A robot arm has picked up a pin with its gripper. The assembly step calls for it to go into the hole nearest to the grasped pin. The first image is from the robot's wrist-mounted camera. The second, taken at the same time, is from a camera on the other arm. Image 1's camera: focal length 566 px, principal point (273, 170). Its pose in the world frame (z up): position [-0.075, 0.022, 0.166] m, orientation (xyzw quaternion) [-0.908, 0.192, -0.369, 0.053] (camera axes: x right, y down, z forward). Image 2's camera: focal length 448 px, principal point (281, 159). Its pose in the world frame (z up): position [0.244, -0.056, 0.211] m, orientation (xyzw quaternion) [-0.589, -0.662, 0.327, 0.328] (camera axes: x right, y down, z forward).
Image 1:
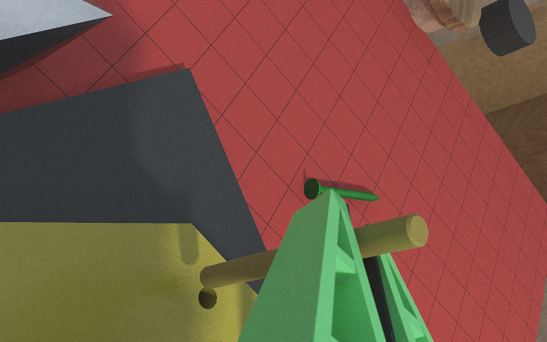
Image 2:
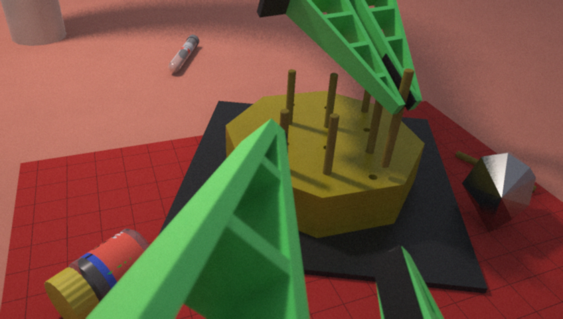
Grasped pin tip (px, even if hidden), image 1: (208, 277)
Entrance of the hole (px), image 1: (207, 297)
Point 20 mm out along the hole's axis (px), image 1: (254, 291)
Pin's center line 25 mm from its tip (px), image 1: (269, 263)
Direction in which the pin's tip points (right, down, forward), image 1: [-0.62, 0.26, 0.74]
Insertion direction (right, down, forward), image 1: [-0.65, 0.24, 0.72]
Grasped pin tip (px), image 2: (384, 165)
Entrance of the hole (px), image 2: (373, 177)
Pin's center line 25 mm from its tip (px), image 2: (393, 132)
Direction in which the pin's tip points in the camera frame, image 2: [-0.09, 0.83, 0.55]
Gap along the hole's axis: 7.9 mm
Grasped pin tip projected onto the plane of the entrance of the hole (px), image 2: (382, 175)
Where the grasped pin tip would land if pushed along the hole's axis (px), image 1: (191, 280)
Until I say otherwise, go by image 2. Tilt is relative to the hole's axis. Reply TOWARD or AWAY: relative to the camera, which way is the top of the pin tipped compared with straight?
AWAY
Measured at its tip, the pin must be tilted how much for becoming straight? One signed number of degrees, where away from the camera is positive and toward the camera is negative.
+1.7°
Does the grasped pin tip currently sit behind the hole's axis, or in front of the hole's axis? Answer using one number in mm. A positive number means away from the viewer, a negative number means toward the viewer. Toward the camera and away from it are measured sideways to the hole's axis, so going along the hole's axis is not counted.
+3.8
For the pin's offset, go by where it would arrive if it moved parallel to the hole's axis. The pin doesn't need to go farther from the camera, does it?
No, it doesn't.
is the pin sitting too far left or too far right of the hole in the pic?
too far right
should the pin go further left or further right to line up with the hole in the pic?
further left
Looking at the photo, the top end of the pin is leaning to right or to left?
right
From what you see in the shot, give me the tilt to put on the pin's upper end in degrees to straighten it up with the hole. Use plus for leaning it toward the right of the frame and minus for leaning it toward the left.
-1.7°
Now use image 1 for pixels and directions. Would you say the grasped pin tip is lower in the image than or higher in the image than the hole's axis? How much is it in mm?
5.0 mm higher
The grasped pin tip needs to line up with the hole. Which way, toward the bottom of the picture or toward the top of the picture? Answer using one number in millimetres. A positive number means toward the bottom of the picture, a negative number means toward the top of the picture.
+5.0
